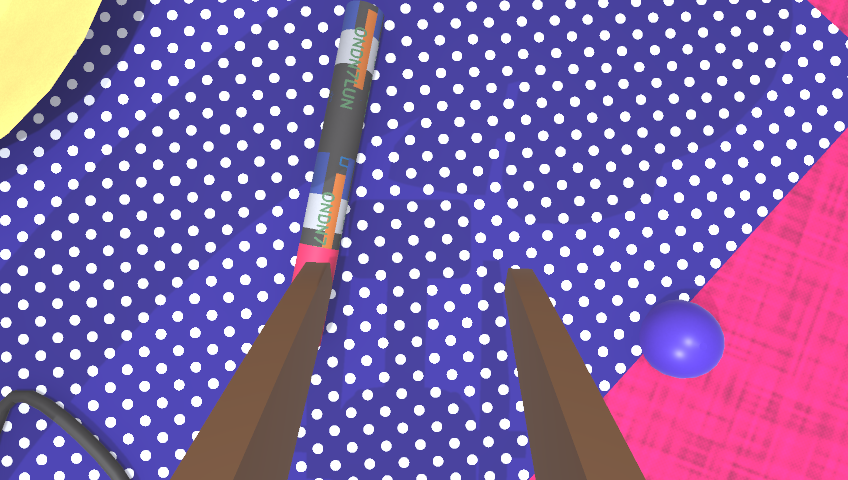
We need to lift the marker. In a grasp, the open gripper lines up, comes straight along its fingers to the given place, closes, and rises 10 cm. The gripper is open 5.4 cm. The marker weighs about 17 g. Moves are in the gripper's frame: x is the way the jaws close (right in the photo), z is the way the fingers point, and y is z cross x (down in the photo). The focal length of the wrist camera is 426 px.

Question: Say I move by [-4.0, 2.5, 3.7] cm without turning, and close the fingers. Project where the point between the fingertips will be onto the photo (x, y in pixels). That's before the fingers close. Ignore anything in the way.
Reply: [321, 263]

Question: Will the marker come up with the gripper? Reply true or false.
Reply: true

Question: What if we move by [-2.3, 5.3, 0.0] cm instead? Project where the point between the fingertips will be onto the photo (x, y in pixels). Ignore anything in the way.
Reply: [355, 385]

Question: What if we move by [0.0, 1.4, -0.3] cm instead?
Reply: [417, 316]

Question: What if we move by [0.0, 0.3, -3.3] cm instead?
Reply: [416, 369]

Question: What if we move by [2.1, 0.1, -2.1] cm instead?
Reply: [496, 327]

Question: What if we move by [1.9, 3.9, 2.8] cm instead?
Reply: [463, 308]

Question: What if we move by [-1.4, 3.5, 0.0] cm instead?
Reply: [377, 353]

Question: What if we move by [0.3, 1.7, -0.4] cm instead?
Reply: [425, 325]
